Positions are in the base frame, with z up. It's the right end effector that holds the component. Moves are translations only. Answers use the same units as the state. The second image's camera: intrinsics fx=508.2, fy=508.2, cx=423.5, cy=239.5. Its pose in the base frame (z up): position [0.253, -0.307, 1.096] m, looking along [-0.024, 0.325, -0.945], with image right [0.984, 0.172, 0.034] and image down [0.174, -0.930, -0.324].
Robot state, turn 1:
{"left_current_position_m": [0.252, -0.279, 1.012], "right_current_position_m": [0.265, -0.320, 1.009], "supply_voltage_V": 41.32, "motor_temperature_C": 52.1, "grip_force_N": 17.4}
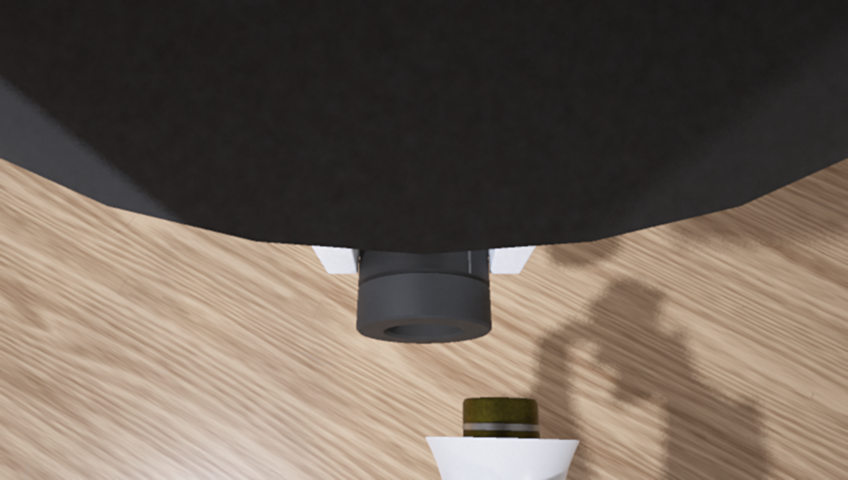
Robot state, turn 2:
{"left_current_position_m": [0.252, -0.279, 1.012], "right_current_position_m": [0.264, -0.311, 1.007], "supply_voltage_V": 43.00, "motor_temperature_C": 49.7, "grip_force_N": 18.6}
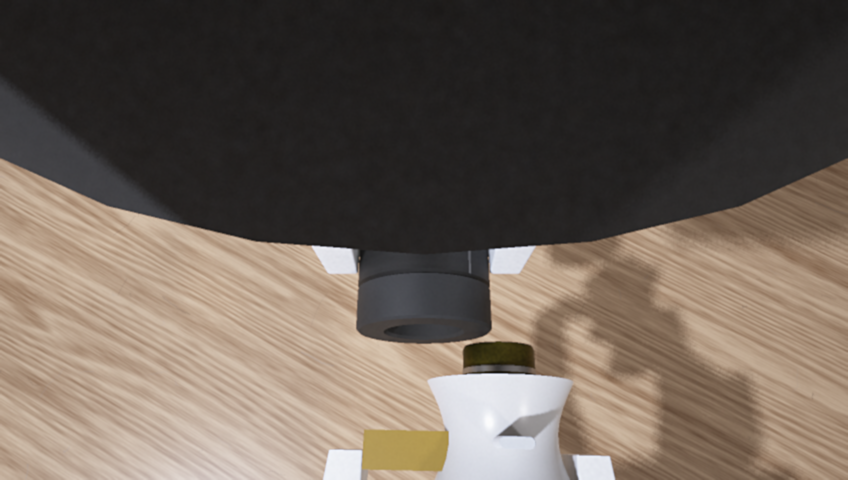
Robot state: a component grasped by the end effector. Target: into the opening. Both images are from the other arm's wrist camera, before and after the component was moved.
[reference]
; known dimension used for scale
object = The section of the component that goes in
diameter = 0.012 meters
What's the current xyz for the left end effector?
[0.252, -0.279, 1.012]
